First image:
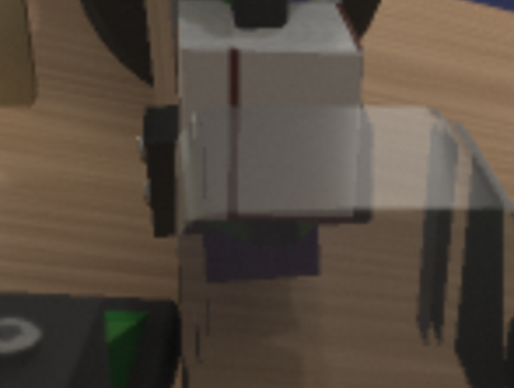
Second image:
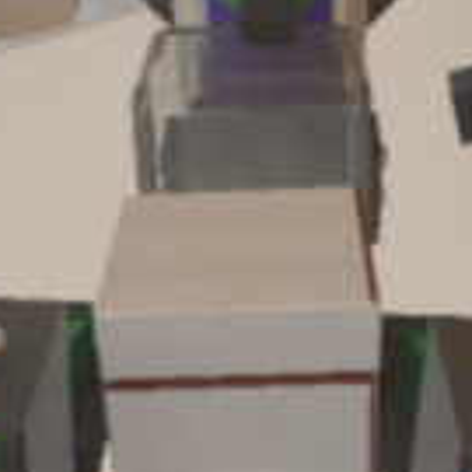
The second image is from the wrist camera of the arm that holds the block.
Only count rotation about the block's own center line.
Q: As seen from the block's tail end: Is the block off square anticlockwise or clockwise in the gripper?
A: Anticlockwise
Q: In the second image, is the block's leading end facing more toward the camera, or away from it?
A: Away
